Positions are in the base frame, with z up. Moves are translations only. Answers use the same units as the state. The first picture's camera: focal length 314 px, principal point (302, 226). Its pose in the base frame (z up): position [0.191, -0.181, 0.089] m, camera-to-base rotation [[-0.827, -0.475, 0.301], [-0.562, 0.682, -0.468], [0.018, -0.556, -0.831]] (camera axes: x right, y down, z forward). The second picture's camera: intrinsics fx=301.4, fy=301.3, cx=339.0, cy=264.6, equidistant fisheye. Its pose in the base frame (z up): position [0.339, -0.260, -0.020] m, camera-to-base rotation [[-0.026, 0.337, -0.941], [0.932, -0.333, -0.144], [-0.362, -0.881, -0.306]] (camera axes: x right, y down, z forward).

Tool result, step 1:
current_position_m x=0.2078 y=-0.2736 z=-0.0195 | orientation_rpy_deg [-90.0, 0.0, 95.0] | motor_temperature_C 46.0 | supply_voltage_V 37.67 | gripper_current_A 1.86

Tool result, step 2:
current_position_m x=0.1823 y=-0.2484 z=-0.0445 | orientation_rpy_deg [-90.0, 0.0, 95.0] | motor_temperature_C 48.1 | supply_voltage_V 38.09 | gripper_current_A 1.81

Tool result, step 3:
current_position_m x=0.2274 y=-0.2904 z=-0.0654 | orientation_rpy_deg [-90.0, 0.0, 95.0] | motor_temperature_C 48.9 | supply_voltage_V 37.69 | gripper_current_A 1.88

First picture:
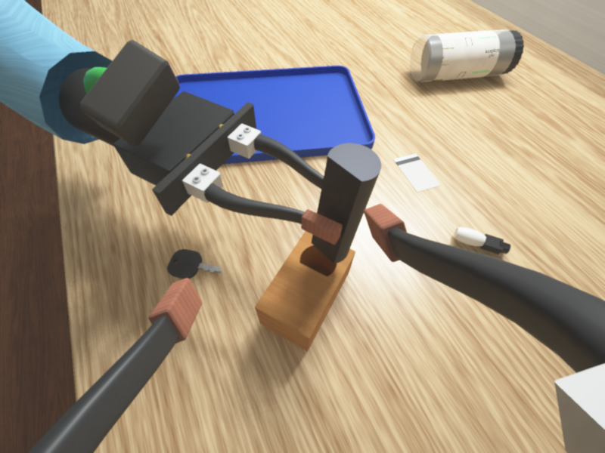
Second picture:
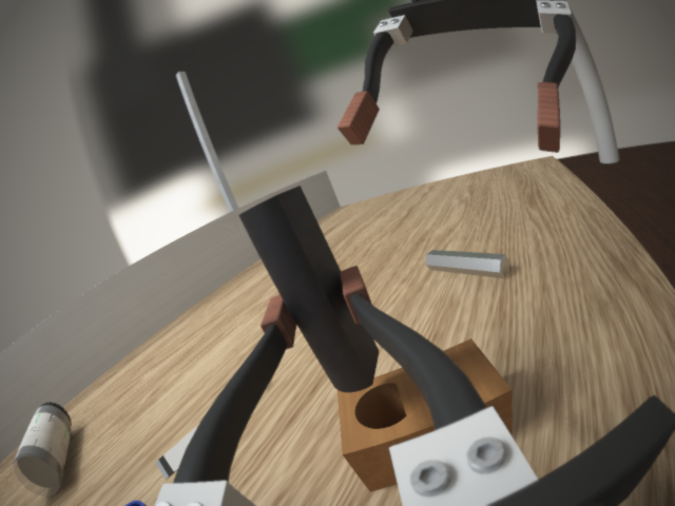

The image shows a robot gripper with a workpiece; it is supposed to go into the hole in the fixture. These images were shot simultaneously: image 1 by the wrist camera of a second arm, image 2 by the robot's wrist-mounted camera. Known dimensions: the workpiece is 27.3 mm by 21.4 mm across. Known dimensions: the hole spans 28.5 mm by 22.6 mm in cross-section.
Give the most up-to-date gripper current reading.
1.88 A

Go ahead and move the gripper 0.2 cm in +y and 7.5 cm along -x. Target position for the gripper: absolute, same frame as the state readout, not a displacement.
x=0.1524 y=-0.2884 z=-0.0654
